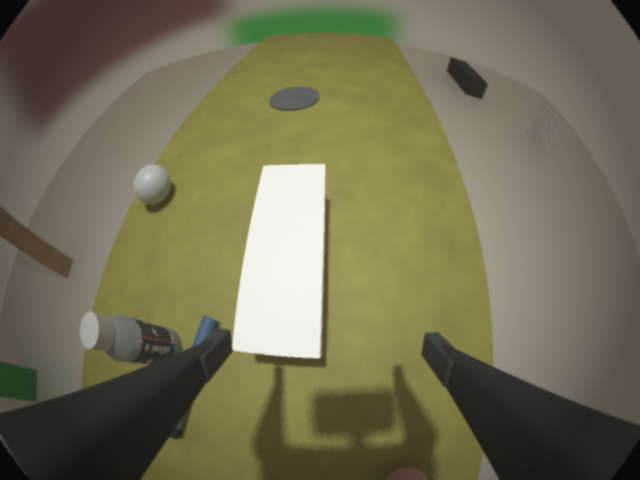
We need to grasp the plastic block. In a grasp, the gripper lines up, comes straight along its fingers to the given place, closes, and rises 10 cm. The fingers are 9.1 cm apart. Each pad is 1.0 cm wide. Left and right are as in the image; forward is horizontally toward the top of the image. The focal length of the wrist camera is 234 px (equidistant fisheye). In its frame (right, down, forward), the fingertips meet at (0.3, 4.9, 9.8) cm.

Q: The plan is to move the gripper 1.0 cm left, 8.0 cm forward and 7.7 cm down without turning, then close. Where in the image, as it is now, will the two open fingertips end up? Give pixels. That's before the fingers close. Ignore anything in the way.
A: (263, 254) and (366, 256)

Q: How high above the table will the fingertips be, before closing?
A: 3.4 cm

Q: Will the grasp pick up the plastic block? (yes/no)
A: no

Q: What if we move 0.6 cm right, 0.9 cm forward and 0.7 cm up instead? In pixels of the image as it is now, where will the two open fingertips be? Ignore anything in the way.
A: (239, 322) and (438, 323)

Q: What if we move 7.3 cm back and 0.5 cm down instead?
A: (236, 470) and (417, 473)
